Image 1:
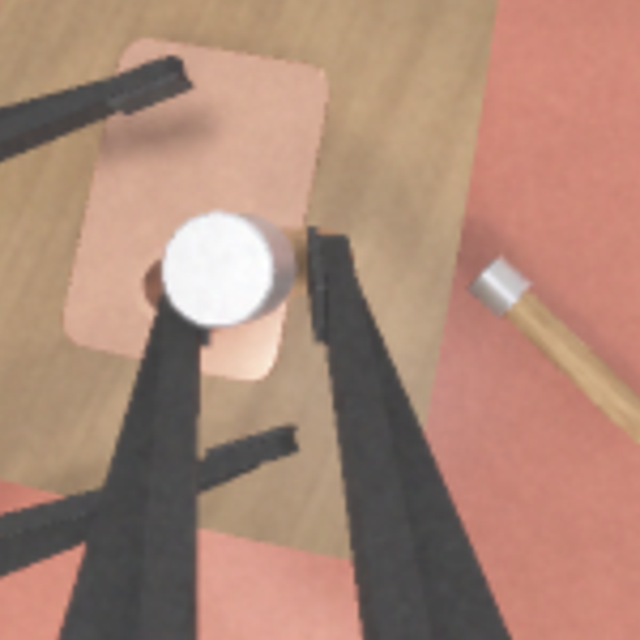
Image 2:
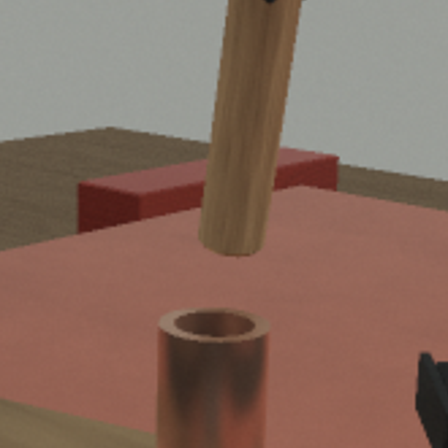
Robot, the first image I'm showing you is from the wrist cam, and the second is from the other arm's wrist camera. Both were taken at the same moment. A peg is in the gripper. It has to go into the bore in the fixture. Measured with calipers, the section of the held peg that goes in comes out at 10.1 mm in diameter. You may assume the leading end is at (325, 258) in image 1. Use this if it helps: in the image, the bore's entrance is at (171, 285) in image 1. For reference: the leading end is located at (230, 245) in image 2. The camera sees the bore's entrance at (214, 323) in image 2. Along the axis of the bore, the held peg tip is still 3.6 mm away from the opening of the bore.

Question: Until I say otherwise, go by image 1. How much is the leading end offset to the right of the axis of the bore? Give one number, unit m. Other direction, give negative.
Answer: 0.0275
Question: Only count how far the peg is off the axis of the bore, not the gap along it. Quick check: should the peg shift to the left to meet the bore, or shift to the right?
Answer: It should shift to the left.
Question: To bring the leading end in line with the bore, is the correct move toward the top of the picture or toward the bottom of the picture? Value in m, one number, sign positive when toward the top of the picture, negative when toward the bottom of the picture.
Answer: -0.0040
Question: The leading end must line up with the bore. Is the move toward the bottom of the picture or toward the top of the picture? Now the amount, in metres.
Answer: Down, 0.0040 m
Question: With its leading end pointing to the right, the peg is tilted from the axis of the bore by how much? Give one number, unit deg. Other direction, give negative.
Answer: 8.0
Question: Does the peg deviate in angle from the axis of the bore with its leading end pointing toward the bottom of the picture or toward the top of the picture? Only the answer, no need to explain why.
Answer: Up
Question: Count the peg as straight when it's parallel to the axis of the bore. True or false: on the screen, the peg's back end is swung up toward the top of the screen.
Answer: False
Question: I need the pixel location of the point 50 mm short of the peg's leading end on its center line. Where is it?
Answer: (251, 266)
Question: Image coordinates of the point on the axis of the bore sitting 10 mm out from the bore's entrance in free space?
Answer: (161, 280)
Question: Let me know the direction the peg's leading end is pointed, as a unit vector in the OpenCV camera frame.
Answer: [0.27, 0.11, 0.96]
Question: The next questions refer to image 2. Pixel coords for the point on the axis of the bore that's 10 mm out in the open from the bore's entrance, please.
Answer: (216, 249)
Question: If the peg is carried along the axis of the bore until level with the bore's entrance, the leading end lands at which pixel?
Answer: (229, 267)
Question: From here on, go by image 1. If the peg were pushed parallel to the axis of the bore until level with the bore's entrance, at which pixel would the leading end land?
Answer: (326, 260)
